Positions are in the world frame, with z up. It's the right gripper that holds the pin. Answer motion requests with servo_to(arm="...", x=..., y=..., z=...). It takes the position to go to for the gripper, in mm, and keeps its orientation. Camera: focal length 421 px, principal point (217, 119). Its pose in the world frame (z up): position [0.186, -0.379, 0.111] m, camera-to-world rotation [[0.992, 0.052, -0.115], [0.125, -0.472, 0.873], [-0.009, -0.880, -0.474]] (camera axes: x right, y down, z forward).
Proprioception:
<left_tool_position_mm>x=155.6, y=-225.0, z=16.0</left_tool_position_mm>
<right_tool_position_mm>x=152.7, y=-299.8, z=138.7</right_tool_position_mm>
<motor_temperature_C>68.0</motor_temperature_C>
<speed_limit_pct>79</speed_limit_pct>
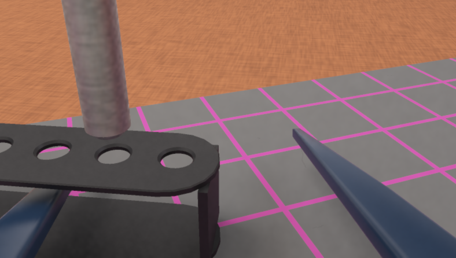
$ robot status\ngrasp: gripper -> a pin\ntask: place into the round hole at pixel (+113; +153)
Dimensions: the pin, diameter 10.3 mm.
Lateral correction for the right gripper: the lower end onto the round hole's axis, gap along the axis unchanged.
servo_to(arm="right", x=138.4, y=-266.6, z=138.7)

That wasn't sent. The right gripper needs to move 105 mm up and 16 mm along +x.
servo_to(arm="right", x=168.7, y=-299.8, z=243.7)

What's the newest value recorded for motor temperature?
68.0 C
